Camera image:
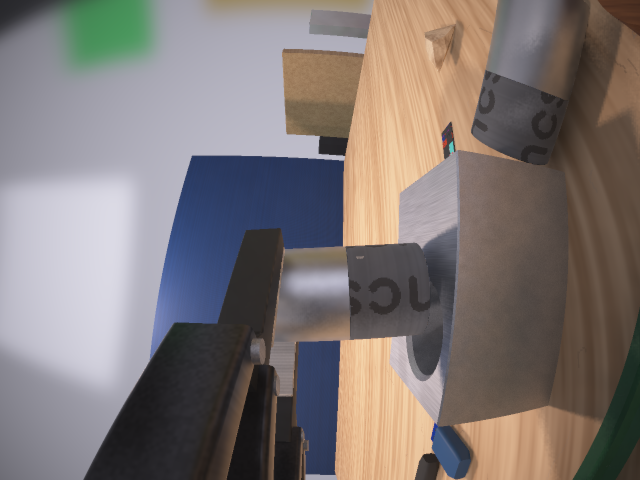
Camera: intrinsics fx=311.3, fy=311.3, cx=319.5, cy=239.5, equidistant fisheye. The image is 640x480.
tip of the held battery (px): [417, 288]
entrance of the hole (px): [421, 330]
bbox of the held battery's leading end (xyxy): [407, 242, 431, 334]
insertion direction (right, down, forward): [1.00, 0.06, 0.03]
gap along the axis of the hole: 3.1 mm
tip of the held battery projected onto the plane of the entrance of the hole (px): [425, 288]

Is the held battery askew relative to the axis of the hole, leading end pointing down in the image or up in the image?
up

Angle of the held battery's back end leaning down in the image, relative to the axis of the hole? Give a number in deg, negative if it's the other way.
5

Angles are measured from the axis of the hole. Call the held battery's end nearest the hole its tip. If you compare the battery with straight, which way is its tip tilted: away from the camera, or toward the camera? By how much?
Toward the camera, 6 degrees

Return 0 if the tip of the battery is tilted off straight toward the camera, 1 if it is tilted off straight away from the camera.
0

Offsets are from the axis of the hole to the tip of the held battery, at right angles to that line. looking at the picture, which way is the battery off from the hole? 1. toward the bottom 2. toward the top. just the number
2

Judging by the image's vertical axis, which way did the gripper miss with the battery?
Up
